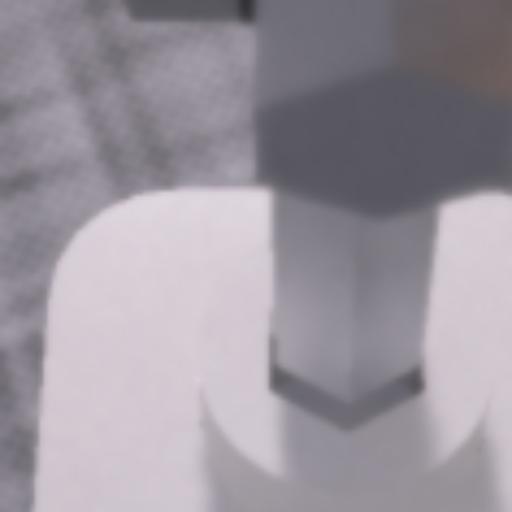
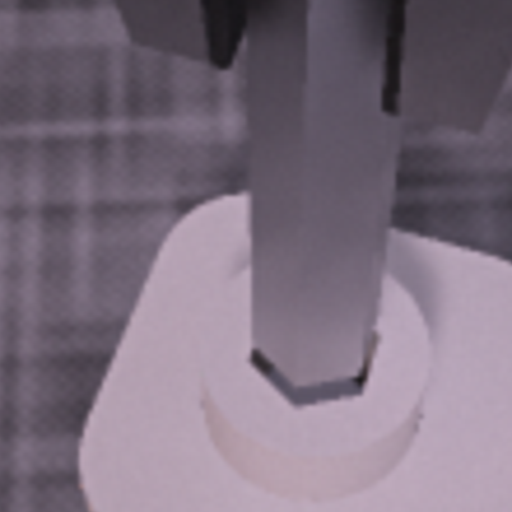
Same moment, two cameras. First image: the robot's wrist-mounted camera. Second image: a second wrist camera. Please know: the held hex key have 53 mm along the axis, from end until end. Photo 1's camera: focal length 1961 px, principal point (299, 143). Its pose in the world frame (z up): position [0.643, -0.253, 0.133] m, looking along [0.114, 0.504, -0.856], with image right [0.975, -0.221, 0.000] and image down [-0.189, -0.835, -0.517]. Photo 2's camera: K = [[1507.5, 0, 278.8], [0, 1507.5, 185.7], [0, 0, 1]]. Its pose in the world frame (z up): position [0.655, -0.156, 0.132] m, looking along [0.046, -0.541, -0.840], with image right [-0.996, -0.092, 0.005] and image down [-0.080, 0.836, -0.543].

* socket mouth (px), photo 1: (346, 350)
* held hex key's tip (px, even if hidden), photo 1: (347, 330)
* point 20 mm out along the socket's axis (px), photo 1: (355, 174)
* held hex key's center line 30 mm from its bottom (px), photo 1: (361, 28)
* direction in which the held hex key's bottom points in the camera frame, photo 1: [0.00, 0.52, 0.86]
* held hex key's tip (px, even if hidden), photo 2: (315, 335)
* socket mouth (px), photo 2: (314, 348)
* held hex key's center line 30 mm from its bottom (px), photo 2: (328, 90)
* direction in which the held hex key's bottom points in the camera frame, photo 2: [0.00, 0.54, 0.84]
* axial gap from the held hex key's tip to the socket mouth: 2.3 mm
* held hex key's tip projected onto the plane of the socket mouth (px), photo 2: (314, 350)
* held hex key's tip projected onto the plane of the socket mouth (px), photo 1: (346, 348)
